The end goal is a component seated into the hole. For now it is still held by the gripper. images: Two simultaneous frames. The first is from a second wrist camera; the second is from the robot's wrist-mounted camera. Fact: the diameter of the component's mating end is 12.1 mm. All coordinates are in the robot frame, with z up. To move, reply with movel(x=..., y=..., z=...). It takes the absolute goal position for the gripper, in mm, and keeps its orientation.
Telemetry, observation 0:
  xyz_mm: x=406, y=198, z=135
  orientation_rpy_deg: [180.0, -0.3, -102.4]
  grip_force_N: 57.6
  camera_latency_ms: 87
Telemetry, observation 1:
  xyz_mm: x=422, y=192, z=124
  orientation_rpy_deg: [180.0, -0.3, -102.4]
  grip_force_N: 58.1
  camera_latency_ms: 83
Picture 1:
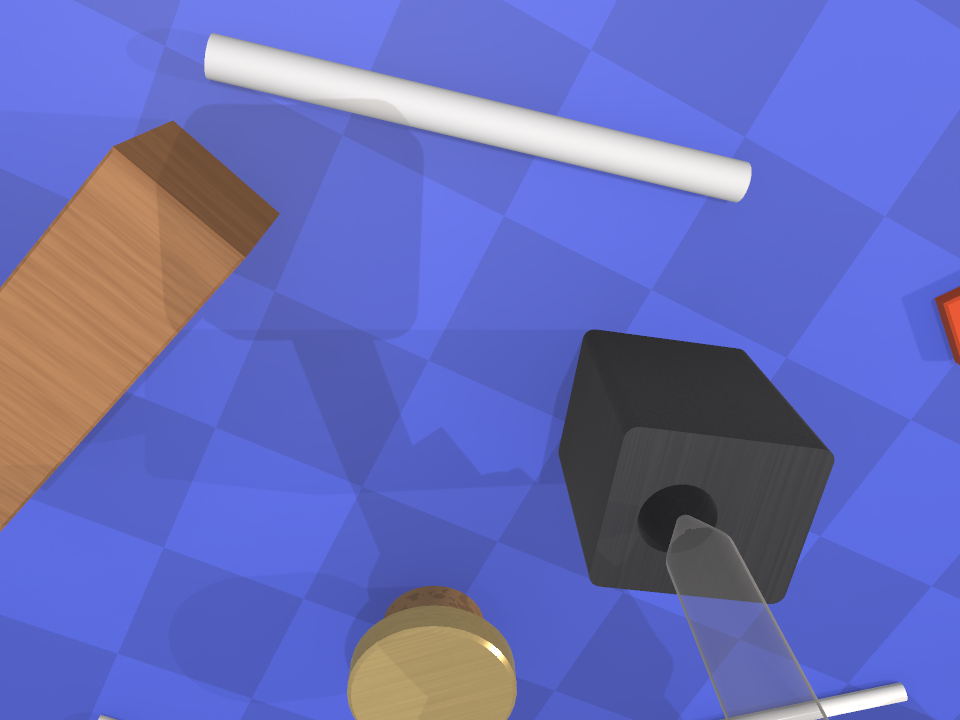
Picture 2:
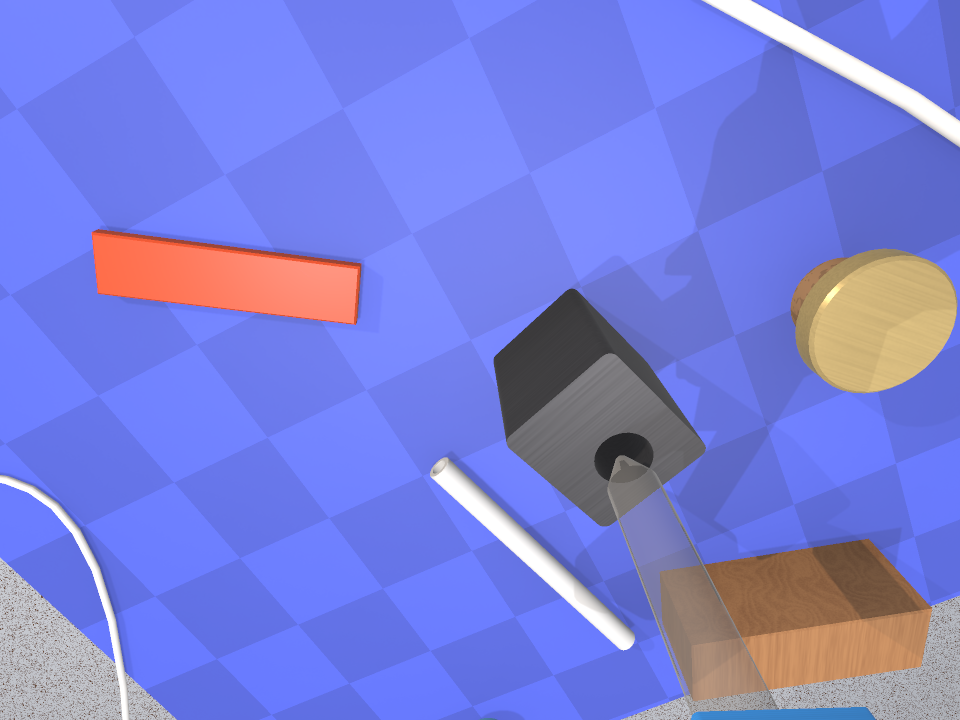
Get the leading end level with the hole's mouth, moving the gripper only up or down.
movel(x=422, y=192, z=123)
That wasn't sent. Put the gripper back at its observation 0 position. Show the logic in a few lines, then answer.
Now at x=422, y=192, z=124
Move by x=-16, y=6, z=11
x: 422 - 16 = 406
y: 192 + 6 = 198
z: 124 + 11 = 135
Answer: movel(x=406, y=198, z=135)
